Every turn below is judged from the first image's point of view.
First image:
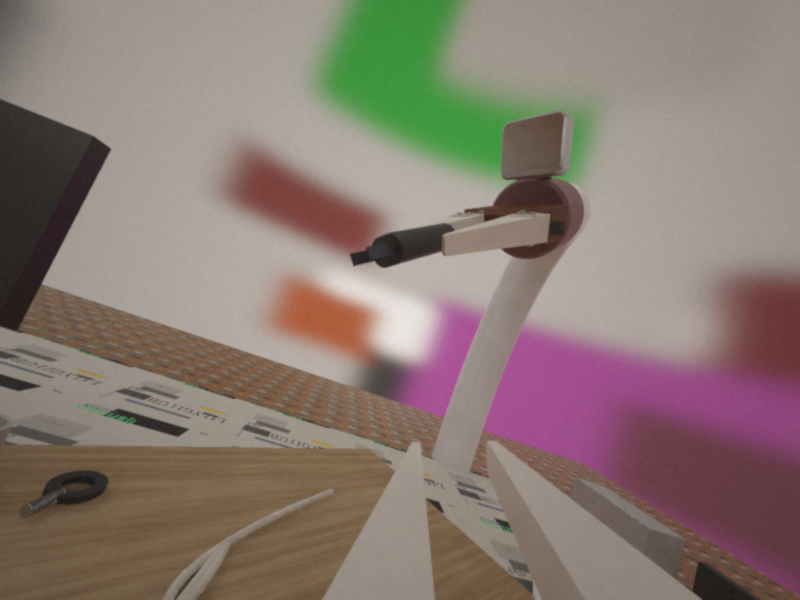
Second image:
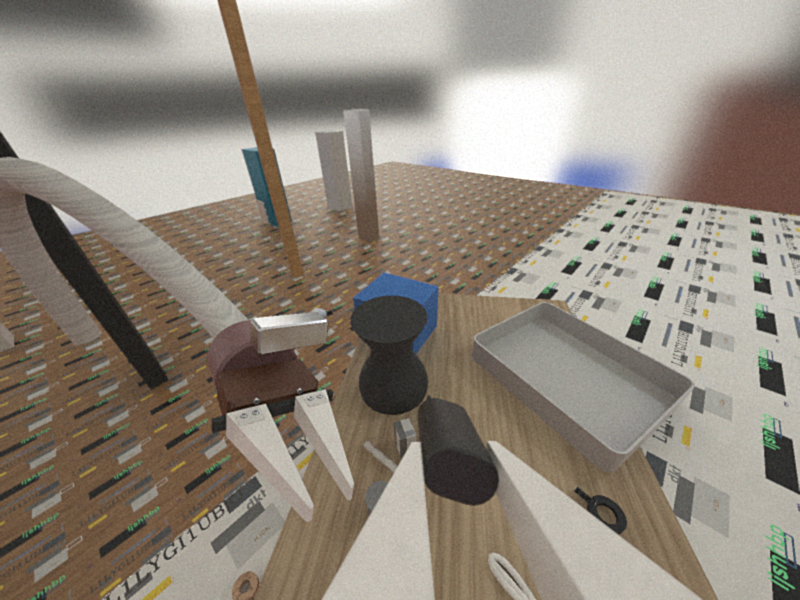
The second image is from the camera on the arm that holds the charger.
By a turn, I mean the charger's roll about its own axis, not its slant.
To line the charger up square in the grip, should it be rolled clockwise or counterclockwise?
Clockwise
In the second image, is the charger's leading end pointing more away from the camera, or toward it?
Away
